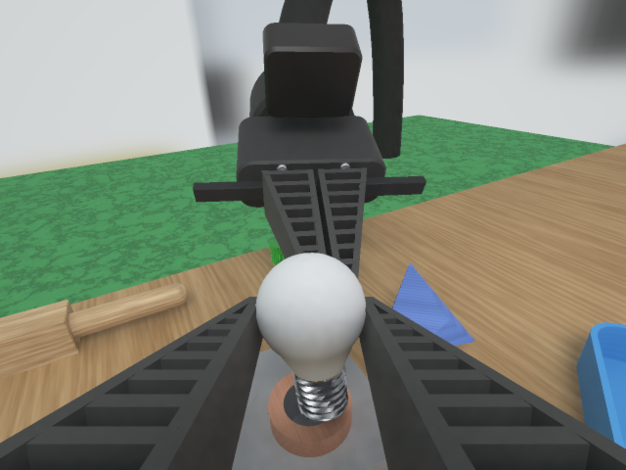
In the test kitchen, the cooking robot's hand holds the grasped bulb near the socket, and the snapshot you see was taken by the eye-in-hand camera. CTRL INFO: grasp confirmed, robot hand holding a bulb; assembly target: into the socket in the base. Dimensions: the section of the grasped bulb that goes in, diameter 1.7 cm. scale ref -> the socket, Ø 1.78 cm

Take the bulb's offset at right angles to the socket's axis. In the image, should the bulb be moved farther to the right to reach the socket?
No
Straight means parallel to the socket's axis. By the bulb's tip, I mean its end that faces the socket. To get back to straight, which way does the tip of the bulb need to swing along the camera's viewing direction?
Away from the camera
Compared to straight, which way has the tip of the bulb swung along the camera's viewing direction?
Toward the camera
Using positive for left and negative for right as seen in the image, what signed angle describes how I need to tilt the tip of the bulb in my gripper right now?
3.7°
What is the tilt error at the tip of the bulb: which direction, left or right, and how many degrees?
Right, 3.7°
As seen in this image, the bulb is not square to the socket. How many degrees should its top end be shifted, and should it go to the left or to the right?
3.7 degrees, to the right
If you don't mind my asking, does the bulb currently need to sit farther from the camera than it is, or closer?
farther
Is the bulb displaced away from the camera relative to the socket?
No
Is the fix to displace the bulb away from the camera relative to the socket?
Yes
